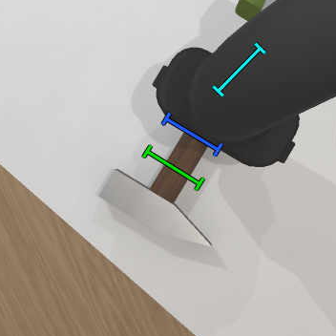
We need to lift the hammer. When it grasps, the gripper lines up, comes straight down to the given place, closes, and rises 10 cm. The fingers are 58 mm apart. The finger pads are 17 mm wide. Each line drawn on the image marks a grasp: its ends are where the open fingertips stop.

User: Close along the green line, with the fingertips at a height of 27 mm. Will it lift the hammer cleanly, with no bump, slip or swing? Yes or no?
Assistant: No
